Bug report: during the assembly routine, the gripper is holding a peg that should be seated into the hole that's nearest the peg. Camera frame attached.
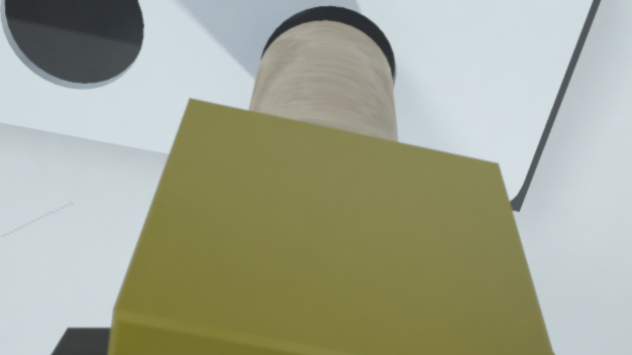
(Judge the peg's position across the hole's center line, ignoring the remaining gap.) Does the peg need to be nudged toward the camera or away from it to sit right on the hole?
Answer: Away from it

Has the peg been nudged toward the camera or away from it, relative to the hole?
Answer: Toward it

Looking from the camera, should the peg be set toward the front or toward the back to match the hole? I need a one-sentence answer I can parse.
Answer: It should be set toward the back.

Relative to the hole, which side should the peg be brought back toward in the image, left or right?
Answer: Right

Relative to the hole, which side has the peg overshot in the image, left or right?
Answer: Left

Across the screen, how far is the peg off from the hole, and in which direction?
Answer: 0.7 mm to the left

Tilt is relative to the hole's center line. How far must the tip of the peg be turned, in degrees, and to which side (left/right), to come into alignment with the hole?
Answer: 2.5 degrees, left

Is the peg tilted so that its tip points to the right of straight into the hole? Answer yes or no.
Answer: yes
